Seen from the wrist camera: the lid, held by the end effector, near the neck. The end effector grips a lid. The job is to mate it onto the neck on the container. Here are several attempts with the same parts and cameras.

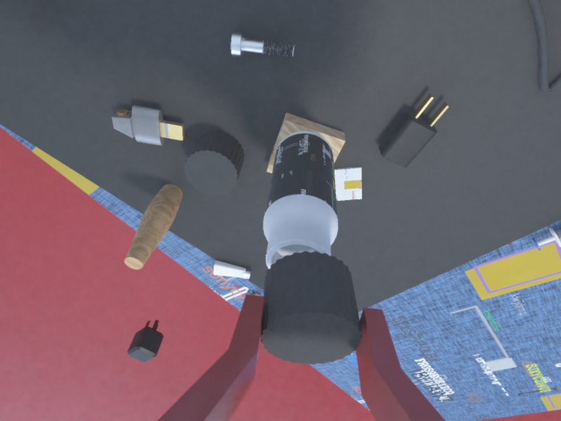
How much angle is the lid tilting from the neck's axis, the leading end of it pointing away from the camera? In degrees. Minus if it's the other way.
0
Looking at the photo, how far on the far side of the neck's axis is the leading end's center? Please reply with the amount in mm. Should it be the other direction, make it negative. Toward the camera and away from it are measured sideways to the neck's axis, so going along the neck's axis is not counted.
-6.2
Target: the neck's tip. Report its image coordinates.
(298, 263)

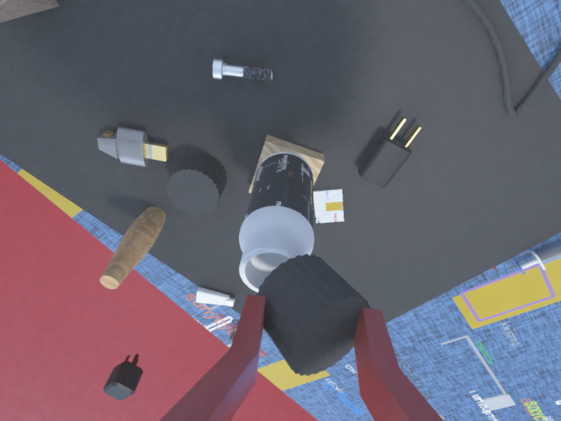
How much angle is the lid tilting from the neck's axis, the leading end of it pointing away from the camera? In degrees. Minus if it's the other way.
+5
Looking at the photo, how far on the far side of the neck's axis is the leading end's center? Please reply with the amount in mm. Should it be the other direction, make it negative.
-4.2
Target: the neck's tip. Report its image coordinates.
(271, 273)

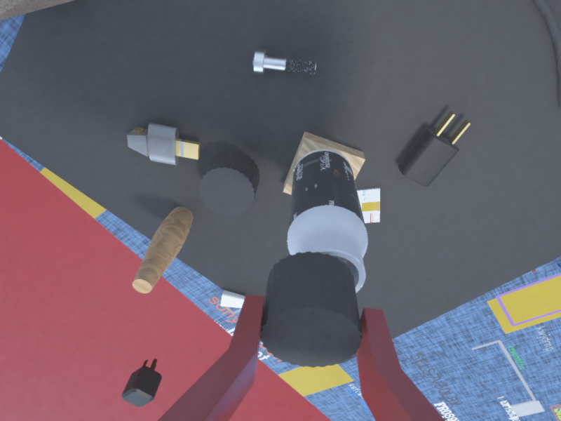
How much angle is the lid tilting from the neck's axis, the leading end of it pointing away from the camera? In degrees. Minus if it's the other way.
-3
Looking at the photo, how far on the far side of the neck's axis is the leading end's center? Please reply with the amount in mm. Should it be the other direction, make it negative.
+0.4
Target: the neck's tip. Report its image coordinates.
(329, 277)
